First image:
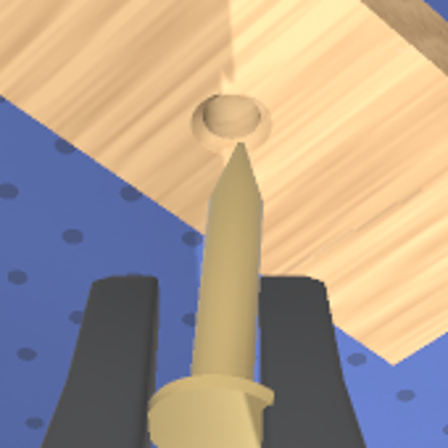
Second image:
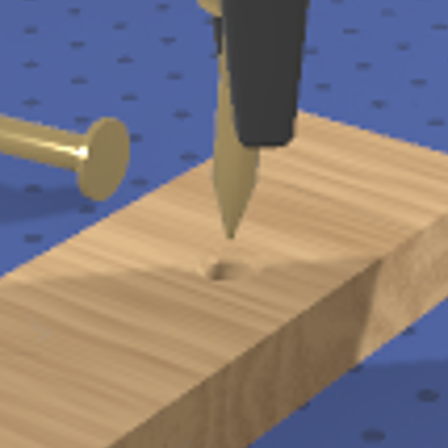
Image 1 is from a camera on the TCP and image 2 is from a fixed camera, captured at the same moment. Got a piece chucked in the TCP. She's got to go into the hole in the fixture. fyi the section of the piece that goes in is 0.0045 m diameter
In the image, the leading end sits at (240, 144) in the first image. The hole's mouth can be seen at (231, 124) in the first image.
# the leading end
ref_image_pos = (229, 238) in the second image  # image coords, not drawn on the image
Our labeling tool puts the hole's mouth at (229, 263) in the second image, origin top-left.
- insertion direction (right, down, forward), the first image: [0.00, -0.56, 0.83]
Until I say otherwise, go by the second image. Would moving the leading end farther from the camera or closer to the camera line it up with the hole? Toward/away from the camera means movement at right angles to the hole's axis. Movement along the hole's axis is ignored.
closer
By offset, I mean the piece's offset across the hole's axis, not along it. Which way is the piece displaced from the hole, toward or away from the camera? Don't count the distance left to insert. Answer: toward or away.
away
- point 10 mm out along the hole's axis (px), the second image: (227, 173)
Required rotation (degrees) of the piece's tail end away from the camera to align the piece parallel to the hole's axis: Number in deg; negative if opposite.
3
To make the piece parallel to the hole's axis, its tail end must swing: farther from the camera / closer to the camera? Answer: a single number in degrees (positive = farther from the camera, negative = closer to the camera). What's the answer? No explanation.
3
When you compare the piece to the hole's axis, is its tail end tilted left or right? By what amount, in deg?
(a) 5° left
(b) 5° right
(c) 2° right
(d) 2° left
b
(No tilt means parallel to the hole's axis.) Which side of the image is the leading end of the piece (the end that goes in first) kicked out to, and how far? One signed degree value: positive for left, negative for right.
5°
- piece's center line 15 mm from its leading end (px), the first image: (229, 288)
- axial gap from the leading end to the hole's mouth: 2.5 mm
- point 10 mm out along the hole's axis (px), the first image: (231, 205)
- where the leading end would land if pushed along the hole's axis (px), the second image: (230, 260)
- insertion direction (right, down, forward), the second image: [0.01, 0.90, 0.44]
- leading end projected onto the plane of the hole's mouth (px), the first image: (240, 126)
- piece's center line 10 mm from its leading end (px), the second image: (236, 149)
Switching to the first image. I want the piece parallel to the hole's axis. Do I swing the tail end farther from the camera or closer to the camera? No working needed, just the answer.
closer
